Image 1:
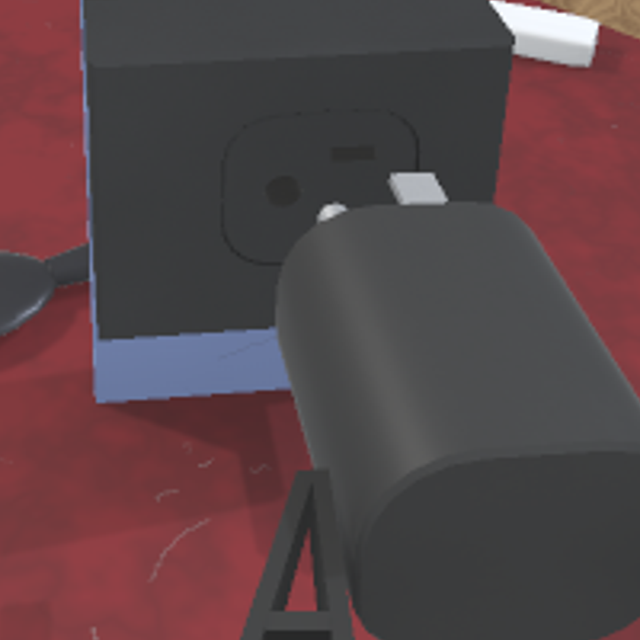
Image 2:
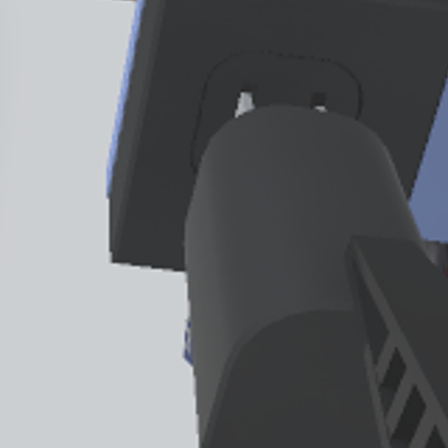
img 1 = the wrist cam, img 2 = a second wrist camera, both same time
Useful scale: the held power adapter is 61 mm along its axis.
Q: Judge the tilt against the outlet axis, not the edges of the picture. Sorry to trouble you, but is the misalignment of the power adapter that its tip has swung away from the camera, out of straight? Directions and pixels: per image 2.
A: Yes
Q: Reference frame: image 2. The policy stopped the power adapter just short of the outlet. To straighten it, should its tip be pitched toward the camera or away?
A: Its tip should be pitched toward the camera.
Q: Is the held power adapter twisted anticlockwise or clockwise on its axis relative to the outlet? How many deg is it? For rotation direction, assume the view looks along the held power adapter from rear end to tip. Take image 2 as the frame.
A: 2 deg clockwise
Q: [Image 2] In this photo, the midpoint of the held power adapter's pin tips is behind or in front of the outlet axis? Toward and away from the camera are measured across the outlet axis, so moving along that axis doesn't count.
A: in front
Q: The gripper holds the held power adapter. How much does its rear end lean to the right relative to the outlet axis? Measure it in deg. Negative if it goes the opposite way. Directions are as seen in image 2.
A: -1
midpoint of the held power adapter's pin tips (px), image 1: [372, 213]
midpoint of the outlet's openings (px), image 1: [320, 189]
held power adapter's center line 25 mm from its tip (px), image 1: [422, 326]
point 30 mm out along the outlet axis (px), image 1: [365, 320]
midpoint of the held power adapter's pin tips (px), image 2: [271, 139]
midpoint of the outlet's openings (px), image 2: [275, 129]
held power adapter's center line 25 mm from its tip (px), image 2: [292, 234]
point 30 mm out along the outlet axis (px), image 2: [304, 238]
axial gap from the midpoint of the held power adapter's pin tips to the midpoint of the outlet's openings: 12 mm
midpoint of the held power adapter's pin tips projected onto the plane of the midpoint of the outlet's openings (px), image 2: [261, 102]
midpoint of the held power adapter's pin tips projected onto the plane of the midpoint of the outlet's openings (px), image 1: [353, 168]
